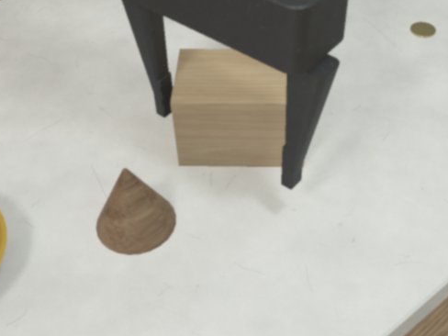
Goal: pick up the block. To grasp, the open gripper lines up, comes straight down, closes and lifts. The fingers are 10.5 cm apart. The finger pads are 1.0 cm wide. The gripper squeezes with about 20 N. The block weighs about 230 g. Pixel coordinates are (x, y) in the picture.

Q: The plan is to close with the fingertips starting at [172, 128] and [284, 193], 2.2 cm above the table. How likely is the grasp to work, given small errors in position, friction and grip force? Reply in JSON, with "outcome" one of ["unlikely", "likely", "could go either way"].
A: {"outcome": "unlikely"}
